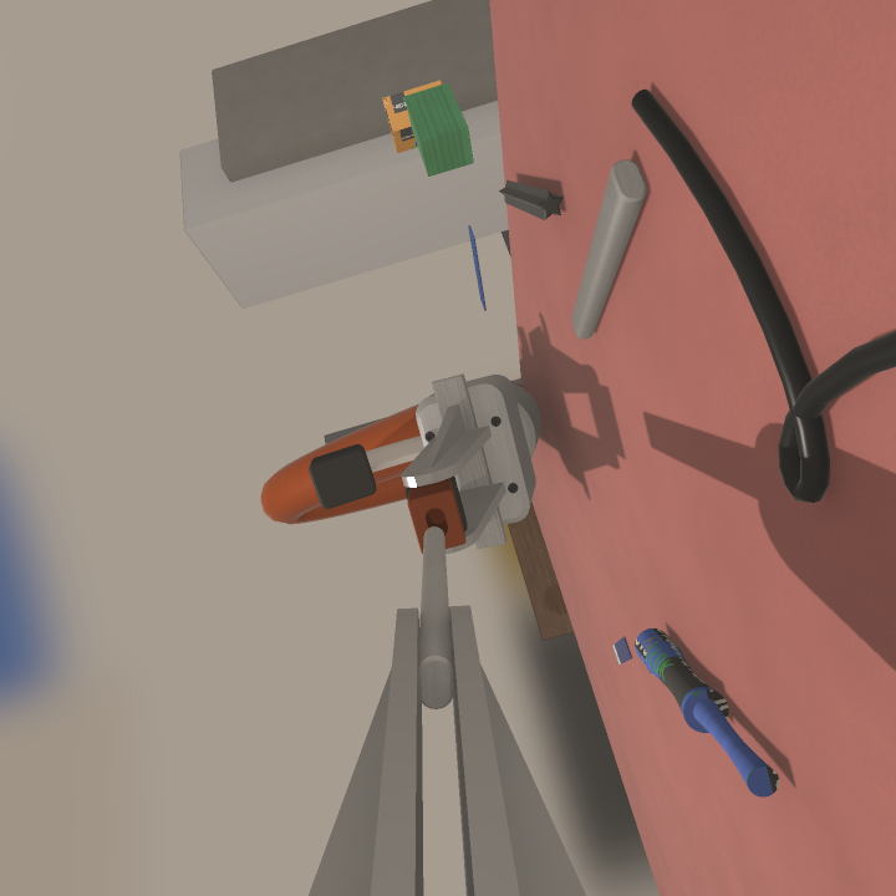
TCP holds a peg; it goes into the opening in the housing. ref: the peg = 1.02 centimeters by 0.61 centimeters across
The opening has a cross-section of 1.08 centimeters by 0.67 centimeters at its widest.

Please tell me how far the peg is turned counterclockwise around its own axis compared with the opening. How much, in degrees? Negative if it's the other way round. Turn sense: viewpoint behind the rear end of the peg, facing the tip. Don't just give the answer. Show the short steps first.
Across its tip, its midline runs from (426, 542) to (442, 542)
Matched to the opening, that would run from (426, 544) to (442, 540)
So it's rolled about 13° clockwise
Final answer: -13
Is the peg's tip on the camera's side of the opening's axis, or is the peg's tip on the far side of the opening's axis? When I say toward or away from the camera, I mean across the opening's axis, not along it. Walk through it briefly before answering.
Tip at (434, 542), opening at (436, 522)
Gap along the axis ≈ 28.3 mm
Pushed straight in, it lands at (434, 516)
Its miss has a component of 6.7 px towards the camera
Scale that way ≈ 2.79 px/mm
Offset = 6.7 / 2.79 = 2.4 mm
Final answer: camera's side
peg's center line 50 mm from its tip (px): (435, 616)
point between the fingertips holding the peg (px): (434, 631)
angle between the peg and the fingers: 11°
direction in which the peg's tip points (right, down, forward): [-0.02, -0.16, 0.99]
